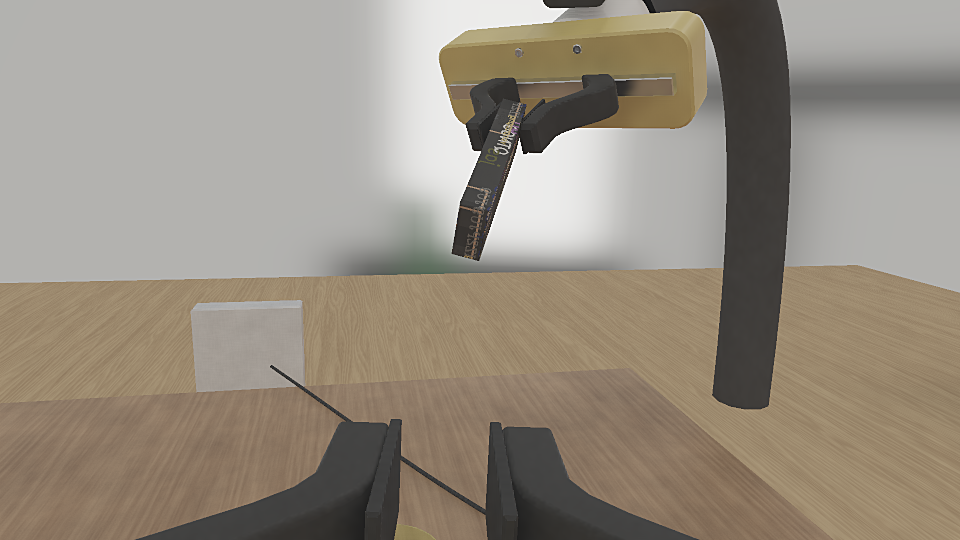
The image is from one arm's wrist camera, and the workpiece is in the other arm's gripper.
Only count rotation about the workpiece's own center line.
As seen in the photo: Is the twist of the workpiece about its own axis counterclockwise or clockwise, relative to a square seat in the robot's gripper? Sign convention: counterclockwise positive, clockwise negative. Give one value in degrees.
-24.5
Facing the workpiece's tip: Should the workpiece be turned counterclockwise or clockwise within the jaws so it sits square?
counterclockwise
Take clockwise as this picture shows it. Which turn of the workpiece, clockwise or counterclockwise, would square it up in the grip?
counterclockwise
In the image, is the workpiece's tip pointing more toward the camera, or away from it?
toward
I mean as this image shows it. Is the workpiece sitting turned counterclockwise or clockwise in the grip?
clockwise
